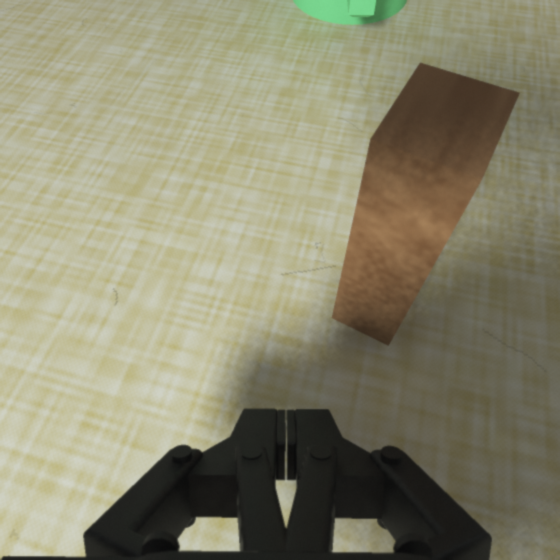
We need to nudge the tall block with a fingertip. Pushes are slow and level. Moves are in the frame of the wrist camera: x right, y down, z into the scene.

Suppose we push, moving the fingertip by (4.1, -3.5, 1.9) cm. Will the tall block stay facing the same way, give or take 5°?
No

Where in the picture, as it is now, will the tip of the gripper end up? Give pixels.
(413, 295)

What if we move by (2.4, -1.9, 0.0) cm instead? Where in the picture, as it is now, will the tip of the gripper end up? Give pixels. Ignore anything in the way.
(374, 356)

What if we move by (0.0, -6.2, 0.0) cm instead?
(286, 197)

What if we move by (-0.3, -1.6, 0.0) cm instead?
(273, 367)
